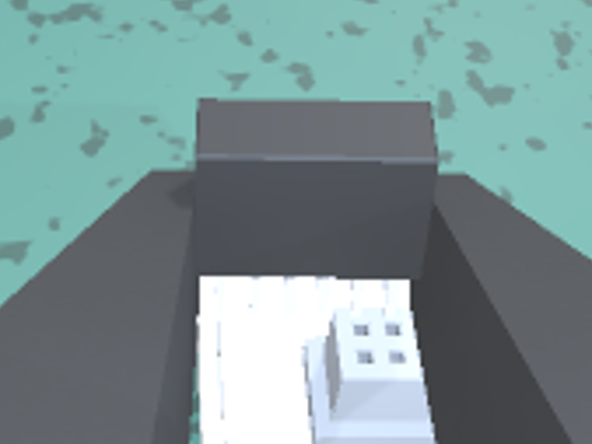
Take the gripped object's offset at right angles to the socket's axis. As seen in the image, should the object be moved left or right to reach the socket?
Right
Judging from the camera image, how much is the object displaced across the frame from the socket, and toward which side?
15.3 mm toward the left
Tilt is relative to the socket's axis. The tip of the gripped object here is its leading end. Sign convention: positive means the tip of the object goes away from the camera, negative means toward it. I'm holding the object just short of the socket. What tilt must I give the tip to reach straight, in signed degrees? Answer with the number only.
2.3
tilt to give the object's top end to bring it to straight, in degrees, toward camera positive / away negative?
+2.3°
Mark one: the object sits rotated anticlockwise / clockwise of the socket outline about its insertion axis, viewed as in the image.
clockwise
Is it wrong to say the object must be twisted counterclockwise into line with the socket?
No
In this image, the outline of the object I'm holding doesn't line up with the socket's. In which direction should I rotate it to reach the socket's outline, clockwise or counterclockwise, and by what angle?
Counterclockwise, 4.4°.
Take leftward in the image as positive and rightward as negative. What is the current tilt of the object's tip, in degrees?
-4.8°
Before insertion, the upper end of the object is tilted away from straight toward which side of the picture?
Left
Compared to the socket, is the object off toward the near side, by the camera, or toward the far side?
Toward the near side, 4.6 mm.
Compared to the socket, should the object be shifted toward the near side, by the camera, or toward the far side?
Toward the far side, 4.6 mm.
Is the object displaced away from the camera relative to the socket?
No
